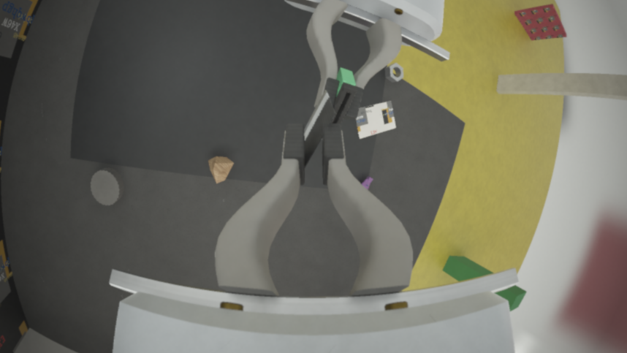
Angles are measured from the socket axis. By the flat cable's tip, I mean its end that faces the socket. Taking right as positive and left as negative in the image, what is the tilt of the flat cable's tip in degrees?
-6°

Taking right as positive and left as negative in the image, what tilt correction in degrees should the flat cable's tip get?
6°

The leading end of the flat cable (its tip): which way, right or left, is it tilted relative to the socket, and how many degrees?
Left, 6°

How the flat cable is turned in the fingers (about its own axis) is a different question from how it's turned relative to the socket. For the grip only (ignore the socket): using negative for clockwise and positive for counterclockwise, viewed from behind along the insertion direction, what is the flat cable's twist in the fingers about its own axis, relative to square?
-27°

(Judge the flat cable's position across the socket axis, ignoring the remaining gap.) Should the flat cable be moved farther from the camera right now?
Yes

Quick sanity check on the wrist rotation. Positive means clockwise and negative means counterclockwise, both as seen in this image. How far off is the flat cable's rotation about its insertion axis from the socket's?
9°

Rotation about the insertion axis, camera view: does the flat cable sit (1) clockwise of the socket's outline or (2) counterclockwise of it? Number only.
1

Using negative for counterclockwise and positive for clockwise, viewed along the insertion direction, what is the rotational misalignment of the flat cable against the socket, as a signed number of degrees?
+9°

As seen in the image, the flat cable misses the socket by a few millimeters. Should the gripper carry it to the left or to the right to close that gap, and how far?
To the right, 12 mm

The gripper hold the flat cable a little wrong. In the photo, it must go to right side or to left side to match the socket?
Right side

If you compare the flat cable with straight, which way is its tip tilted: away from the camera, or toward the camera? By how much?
Away from the camera, 11 degrees

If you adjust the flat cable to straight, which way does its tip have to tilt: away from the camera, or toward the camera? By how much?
Toward the camera, 11 degrees

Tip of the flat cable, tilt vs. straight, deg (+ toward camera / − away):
-11°
